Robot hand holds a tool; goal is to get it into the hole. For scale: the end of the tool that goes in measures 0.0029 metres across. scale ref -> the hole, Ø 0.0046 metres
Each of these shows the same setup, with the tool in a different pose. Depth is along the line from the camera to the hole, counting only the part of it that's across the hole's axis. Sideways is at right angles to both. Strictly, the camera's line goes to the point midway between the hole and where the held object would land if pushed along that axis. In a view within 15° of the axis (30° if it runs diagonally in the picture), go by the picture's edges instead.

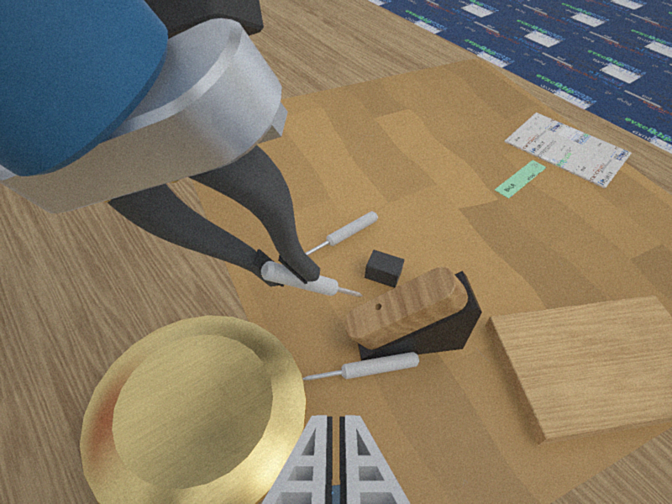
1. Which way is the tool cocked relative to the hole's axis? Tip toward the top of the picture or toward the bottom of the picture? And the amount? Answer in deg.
15° up

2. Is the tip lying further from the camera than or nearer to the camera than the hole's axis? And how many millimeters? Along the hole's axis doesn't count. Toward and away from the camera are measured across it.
3.1 mm further

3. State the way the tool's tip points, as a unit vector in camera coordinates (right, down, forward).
[0.66, 0.24, 0.71]

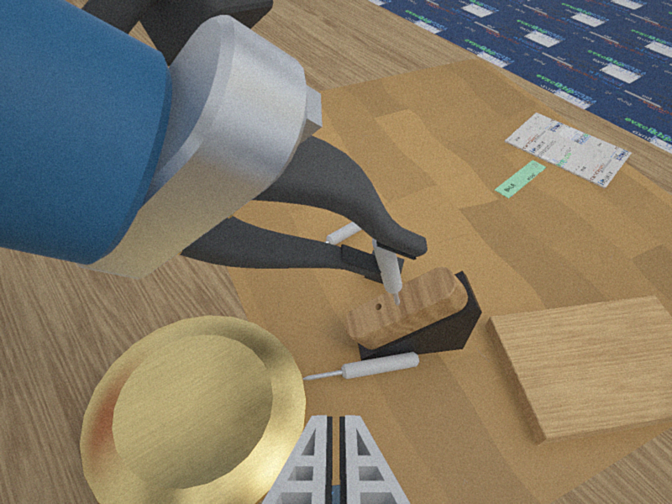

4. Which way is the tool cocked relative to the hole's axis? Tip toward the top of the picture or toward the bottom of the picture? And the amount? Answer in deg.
13° down

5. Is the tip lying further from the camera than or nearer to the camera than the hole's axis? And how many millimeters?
17.5 mm nearer

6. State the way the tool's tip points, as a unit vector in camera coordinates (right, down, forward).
[0.21, 0.49, 0.85]

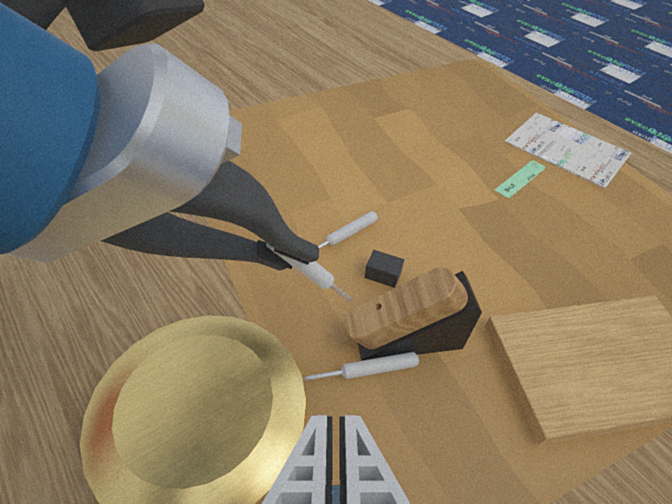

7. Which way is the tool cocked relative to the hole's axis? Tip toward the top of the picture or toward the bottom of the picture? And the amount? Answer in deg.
1° down

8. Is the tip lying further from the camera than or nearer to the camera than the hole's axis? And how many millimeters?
4.5 mm further

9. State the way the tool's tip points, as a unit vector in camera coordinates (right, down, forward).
[0.55, 0.48, 0.68]

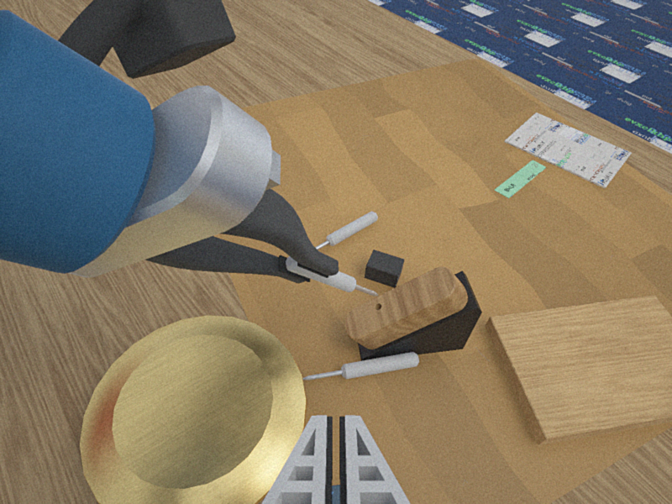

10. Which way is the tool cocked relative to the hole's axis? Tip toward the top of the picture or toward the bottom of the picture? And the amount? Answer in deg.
12° up

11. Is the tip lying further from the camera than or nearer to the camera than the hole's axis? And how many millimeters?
5.3 mm further

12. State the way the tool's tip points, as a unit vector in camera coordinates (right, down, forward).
[0.66, 0.30, 0.69]

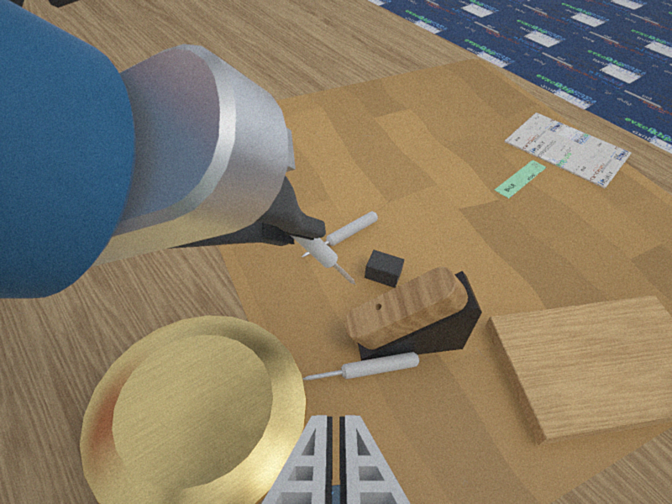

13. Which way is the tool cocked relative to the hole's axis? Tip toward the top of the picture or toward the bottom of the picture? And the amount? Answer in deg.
3° down

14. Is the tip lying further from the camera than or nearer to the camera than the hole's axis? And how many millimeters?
1.7 mm further

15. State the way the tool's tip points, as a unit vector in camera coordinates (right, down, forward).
[0.52, 0.52, 0.68]

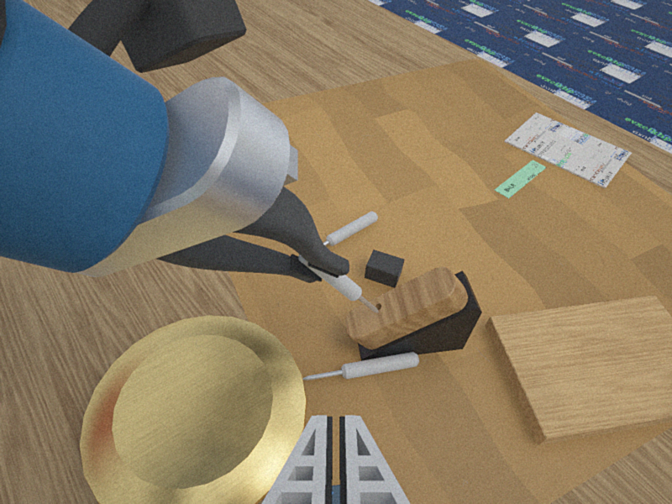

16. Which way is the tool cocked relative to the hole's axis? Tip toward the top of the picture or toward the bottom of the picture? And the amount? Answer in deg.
1° down

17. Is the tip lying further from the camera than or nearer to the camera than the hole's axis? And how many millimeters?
3.3 mm nearer

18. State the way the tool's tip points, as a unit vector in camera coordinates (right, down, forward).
[0.56, 0.49, 0.67]

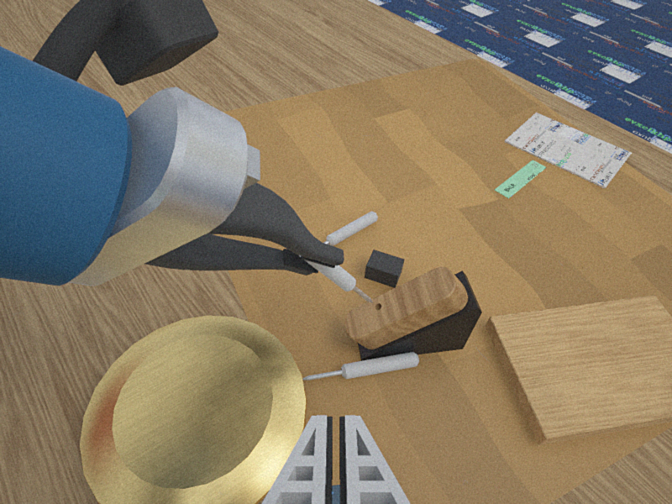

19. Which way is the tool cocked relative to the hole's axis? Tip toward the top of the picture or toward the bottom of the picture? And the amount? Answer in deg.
0°

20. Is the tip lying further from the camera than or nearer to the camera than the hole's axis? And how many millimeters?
4.3 mm further

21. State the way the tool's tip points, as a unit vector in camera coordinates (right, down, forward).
[0.55, 0.47, 0.69]

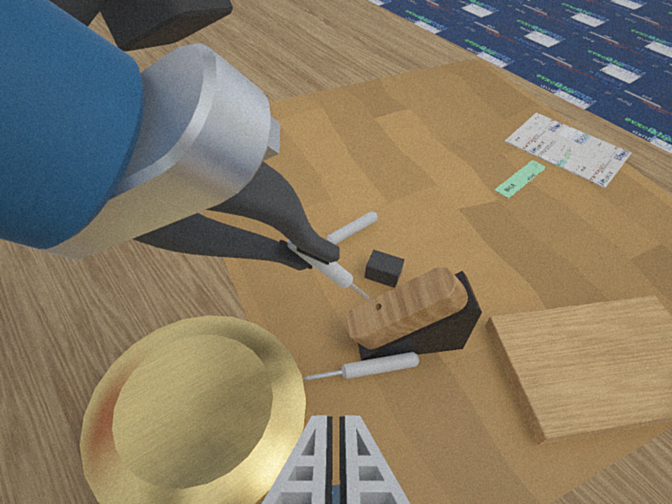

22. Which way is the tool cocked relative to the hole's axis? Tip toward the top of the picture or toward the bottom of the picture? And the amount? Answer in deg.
0°

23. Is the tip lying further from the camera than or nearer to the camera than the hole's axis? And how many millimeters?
0.0 mm

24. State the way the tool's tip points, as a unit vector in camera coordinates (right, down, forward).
[0.55, 0.47, 0.69]
